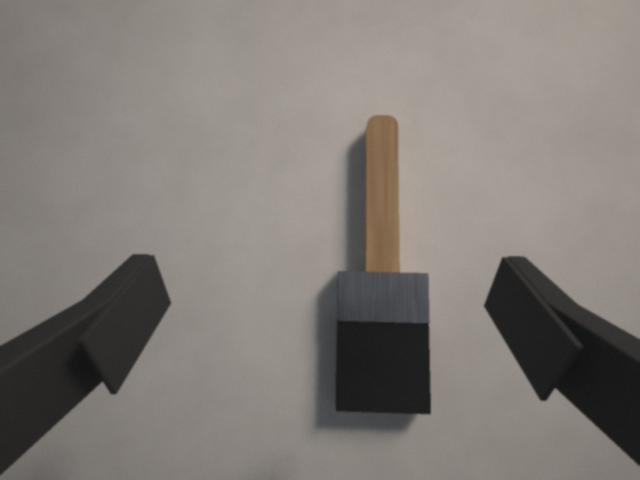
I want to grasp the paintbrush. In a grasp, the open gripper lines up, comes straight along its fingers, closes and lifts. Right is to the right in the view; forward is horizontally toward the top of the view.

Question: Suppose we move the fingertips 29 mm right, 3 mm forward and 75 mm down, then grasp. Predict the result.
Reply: It's held firmly, and lifts cleanly.

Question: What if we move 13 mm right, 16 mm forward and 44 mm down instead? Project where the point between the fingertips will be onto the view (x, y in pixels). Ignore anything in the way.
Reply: (355, 245)

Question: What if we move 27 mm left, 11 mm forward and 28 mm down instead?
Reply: (258, 252)

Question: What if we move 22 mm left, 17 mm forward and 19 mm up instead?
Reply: (238, 211)

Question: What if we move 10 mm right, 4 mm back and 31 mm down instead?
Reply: (350, 291)

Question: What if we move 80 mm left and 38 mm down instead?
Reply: (138, 281)

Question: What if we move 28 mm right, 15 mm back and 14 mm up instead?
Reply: (442, 342)

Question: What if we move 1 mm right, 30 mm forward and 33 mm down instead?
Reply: (328, 209)
